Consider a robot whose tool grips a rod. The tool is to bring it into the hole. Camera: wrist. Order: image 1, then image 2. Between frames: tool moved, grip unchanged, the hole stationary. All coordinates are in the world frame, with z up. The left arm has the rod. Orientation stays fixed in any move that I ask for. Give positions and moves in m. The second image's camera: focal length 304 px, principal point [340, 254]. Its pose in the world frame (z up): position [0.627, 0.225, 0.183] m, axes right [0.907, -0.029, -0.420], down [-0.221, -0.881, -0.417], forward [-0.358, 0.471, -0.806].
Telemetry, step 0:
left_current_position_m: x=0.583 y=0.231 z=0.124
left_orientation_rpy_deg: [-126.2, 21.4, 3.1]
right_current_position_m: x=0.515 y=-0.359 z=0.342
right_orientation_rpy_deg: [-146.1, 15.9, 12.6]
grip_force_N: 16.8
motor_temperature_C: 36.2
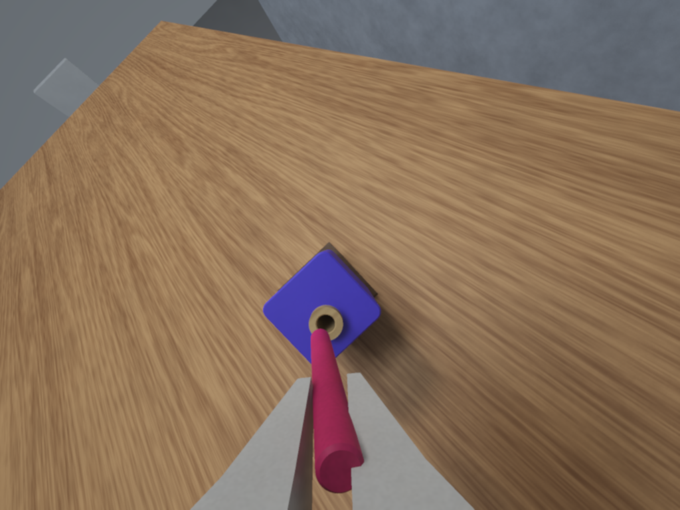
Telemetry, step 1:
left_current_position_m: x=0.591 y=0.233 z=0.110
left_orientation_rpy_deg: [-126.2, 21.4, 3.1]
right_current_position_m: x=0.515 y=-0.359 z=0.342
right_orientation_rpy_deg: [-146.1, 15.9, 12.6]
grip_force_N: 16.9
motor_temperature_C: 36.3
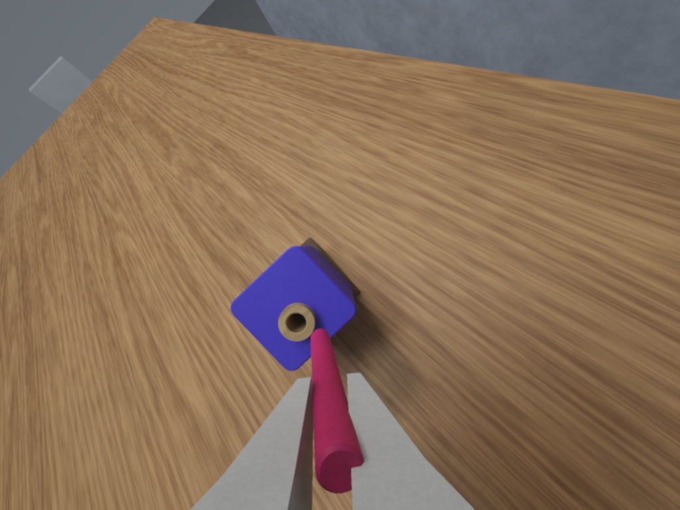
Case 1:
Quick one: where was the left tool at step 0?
x=0.583 y=0.231 z=0.124
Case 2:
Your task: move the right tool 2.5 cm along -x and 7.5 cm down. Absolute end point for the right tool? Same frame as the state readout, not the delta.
x=0.490 y=-0.359 z=0.267
